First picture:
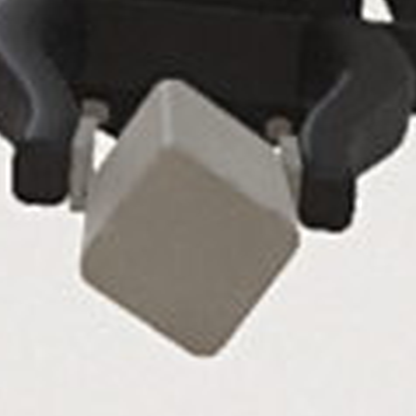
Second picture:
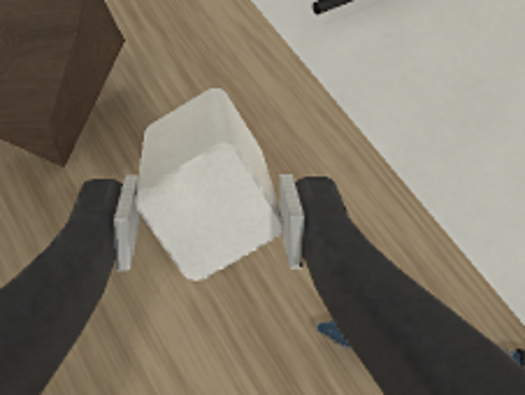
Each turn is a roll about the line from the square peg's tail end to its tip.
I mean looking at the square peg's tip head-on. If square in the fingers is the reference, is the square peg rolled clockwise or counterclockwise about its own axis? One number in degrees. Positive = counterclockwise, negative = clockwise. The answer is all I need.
-31
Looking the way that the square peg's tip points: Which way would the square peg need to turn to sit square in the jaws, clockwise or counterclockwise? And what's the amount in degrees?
31 degrees clockwise
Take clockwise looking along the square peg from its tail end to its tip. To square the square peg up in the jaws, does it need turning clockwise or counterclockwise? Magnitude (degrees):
31 degrees clockwise
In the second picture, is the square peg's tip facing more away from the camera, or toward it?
Away
